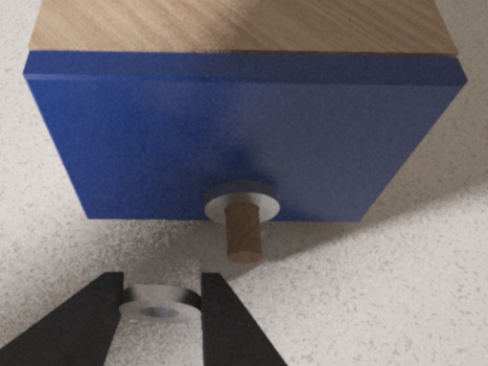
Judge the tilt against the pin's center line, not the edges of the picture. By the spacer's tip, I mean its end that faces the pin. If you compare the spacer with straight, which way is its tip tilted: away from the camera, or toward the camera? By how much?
Away from the camera, 2 degrees
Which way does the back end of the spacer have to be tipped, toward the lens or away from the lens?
Away from the lens
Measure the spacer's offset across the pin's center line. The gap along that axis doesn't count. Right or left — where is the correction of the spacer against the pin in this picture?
Right
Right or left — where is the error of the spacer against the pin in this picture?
Left
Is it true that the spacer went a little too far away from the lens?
Yes
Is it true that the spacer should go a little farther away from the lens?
No
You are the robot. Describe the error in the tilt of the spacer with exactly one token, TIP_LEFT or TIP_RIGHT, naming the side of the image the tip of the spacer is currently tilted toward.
TIP_RIGHT
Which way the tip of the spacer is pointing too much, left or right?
It points too much to the right.
